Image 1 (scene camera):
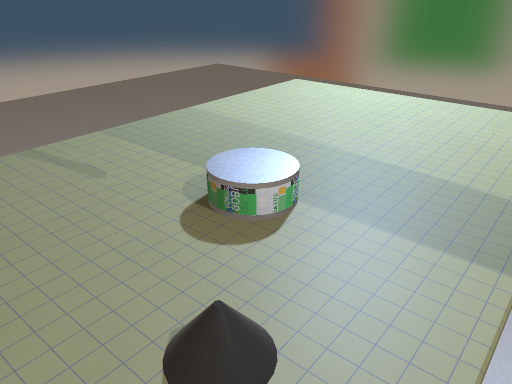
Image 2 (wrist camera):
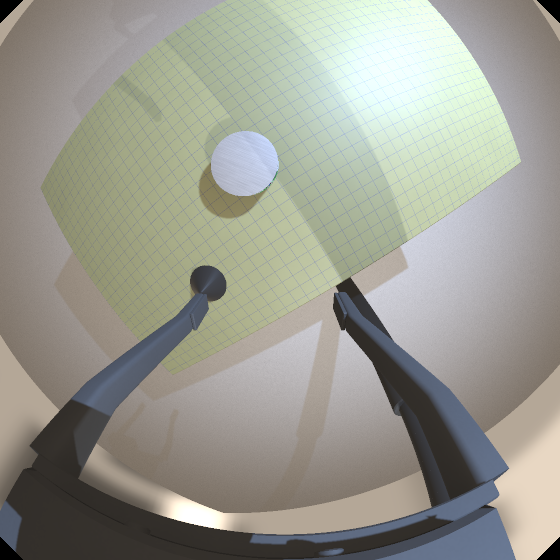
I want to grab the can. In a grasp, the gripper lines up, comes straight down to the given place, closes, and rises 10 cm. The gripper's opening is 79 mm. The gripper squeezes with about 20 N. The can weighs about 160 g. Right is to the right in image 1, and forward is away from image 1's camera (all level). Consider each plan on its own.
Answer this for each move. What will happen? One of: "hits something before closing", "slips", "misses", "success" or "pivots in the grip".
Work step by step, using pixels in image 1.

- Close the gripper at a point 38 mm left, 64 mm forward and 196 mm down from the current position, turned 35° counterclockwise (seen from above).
Open fingertips: (261, 220) and (309, 187)
Their height above the table: 7 mm
Way in: clear.
The fingers overlap it by 28 mm from their tips.
They meet a corner or a slope.
That's too steep for friction to hold.
Answer: slips

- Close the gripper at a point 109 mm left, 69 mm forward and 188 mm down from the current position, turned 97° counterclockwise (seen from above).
Open fingertips: (195, 174) and (224, 210)
Their height above the table: 16 mm
Way in: clear.
The fingers overlap it by 19 mm from their tips.
They meet a corner or a slope.
That's too steep for friction to hold.
Answer: slips
